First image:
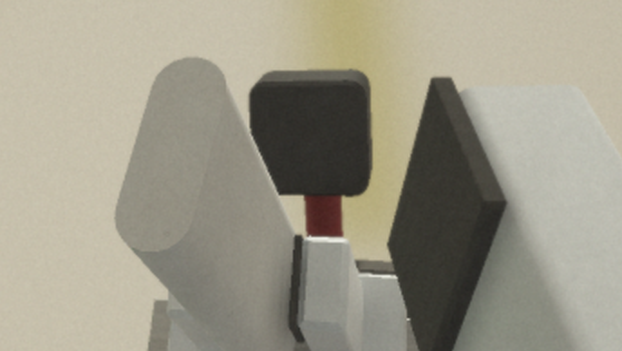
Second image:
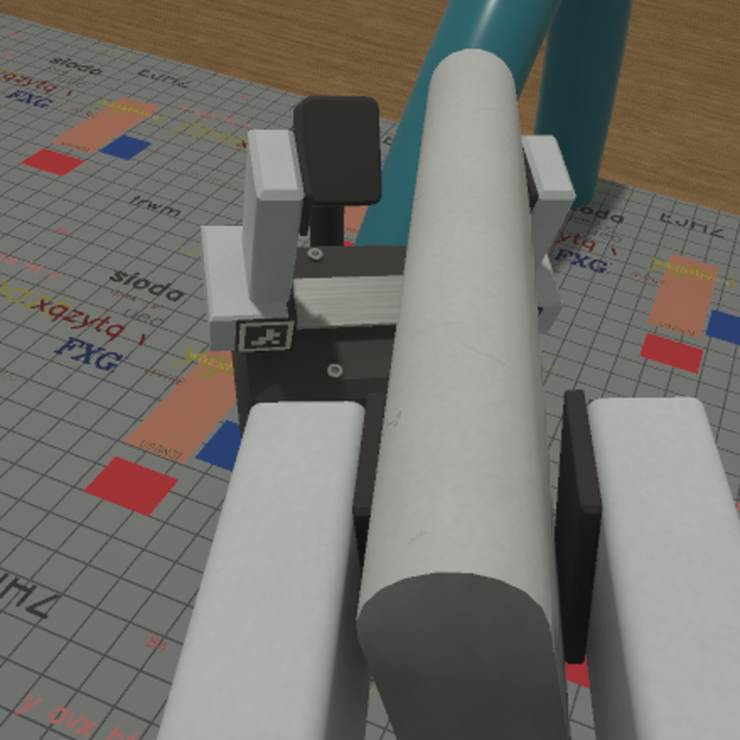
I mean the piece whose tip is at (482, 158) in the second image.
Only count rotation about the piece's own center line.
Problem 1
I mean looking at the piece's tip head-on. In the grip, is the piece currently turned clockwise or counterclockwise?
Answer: clockwise
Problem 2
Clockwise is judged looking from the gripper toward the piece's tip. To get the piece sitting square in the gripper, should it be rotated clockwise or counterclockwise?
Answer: clockwise
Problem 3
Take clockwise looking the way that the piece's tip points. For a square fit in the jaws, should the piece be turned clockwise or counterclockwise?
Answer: clockwise
